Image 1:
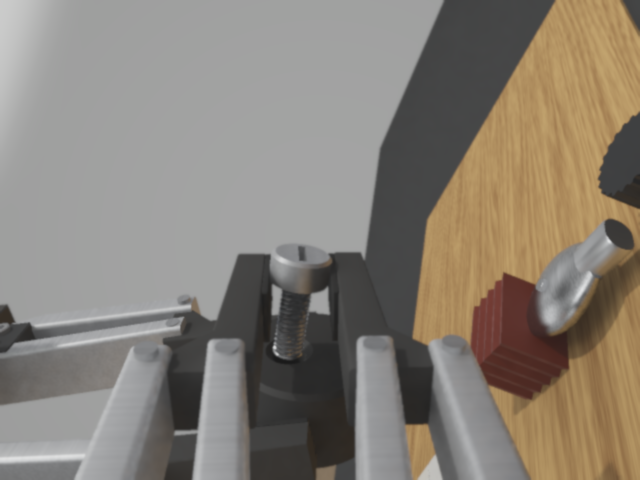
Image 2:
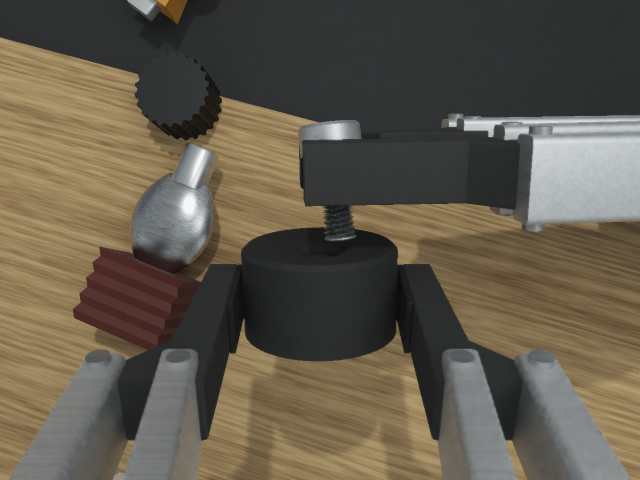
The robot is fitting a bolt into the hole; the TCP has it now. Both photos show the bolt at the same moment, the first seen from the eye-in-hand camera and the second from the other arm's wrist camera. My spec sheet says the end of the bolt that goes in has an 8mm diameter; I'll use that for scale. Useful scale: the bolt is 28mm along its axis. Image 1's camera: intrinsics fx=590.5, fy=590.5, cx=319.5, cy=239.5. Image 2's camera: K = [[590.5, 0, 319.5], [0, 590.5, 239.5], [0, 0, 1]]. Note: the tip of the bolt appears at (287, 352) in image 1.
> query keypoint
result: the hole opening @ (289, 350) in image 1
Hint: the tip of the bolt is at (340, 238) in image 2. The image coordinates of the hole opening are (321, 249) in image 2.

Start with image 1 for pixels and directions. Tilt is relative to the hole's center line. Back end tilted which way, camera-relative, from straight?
Away from the camera.
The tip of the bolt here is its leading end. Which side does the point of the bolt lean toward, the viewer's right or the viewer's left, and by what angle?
The viewer's left, 9°
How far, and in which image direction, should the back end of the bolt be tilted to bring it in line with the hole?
9° to the left
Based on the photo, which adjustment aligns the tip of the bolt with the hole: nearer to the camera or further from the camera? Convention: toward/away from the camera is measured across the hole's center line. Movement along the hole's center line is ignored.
further
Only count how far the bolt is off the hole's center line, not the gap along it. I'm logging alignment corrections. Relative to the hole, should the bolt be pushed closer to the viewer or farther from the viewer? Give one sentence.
It should be pushed farther from the viewer.
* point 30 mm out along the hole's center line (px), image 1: (286, 251)
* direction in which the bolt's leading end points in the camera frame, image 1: [-0.15, 0.93, 0.33]
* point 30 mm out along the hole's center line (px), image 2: (319, 127)
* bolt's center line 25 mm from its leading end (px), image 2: (329, 137)
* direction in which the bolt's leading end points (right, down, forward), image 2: [0.11, 0.99, 0.11]
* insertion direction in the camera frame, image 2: [0.01, 0.97, 0.25]
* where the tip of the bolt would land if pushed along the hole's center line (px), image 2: (340, 249)
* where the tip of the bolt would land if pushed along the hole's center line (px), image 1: (288, 360)
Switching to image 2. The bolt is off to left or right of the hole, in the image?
Right
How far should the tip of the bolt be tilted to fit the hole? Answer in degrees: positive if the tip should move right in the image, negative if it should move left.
-6°
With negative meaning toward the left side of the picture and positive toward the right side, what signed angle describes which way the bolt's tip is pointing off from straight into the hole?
+6°
